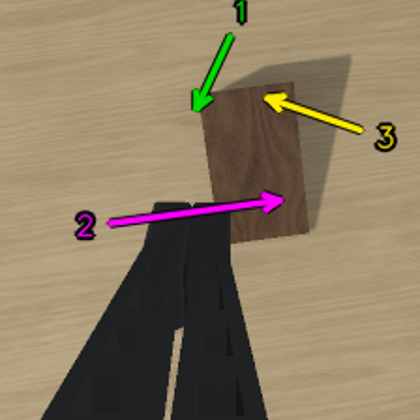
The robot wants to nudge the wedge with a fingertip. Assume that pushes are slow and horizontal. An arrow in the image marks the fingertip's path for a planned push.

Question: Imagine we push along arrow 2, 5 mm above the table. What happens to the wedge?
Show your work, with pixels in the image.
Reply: The push goes from (110, 223) to (279, 200).
In the image, it goes mostly right.
The center of mass is at (252, 144).
The push's line passes below the center of mass.
Pushing right, below the center of mass, turns it counterclockwise.
Answer: It slides, and turns counterclockwise by about 50° (seen from above).
